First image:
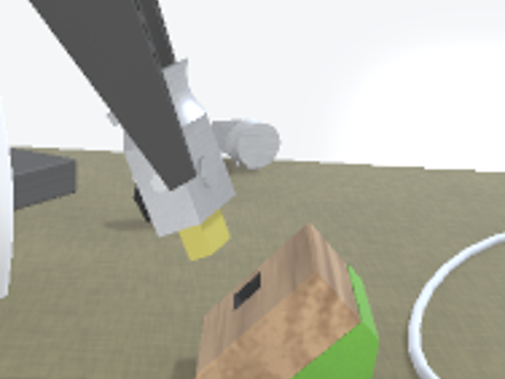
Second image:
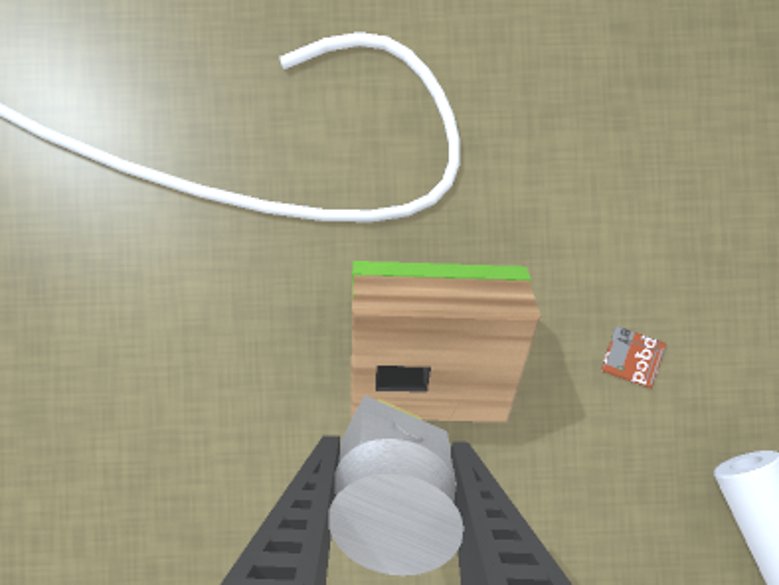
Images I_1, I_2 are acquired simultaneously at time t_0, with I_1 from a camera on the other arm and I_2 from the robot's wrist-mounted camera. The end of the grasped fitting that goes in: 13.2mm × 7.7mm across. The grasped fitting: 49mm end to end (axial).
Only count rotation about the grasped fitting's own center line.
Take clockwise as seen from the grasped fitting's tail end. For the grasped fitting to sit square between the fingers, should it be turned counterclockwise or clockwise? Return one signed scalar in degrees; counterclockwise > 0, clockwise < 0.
23
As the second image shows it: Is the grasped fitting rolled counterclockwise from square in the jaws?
no
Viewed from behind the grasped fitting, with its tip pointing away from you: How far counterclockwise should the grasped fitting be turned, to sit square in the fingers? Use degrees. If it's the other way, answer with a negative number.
23
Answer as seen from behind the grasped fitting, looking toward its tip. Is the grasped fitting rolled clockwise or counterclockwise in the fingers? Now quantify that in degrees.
23° clockwise
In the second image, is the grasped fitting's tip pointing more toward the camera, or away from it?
away
